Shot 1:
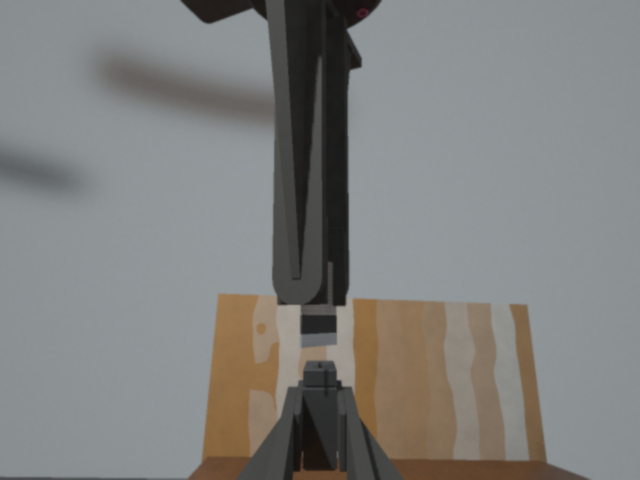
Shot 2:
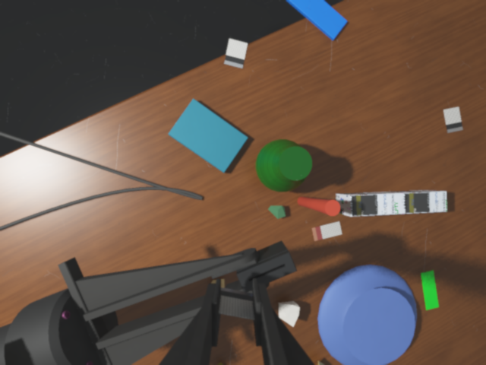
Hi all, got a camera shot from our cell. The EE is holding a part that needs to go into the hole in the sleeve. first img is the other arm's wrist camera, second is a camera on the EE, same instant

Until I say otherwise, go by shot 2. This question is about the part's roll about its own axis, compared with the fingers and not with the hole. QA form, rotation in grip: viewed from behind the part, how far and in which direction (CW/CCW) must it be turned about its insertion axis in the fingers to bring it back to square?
11° CCW
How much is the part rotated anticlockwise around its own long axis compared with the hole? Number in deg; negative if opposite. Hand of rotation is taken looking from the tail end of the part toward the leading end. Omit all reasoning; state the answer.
-34
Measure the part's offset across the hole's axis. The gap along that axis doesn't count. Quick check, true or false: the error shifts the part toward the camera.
False
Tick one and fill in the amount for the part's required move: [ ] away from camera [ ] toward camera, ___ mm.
Toward camera, 4.5 mm
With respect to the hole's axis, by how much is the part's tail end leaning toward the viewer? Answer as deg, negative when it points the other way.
0
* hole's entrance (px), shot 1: (319, 364)
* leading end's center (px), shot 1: (319, 346)
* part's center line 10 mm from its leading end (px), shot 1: (319, 315)
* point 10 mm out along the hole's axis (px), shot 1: (319, 336)
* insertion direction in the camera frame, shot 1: [0.00, 0.98, -0.19]
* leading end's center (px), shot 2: (236, 290)
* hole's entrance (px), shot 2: (267, 272)
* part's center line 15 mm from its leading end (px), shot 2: (236, 303)
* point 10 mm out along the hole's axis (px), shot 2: (268, 279)
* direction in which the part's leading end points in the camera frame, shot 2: [-0.02, -0.03, 1.00]
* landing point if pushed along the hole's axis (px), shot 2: (236, 285)
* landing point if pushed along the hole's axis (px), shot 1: (319, 370)
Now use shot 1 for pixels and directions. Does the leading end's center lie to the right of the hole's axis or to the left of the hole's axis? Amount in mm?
left, 0.1 mm
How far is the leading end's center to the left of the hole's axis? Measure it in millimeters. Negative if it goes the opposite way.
0.1
